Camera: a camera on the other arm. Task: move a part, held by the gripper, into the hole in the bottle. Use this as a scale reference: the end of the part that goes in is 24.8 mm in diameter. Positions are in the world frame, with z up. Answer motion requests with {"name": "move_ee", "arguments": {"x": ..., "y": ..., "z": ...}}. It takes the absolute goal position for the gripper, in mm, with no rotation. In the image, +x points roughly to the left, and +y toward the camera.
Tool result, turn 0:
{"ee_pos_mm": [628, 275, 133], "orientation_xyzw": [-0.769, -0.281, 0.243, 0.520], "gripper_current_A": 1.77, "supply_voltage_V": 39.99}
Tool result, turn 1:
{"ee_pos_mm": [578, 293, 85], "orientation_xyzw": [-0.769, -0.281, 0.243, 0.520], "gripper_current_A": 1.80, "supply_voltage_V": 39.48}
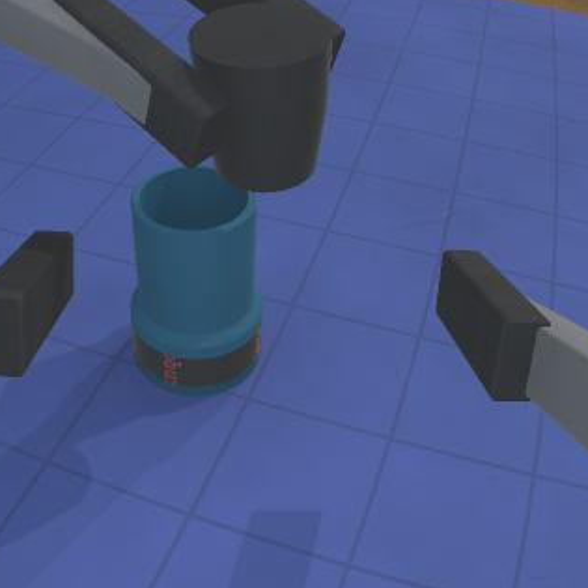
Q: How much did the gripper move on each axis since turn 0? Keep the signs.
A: [-50, 18, -48]

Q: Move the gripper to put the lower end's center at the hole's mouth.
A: {"name": "move_ee", "arguments": {"x": 593, "y": 278, "z": 66}}

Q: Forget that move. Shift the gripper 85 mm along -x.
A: {"name": "move_ee", "arguments": {"x": 493, "y": 293, "z": 85}}
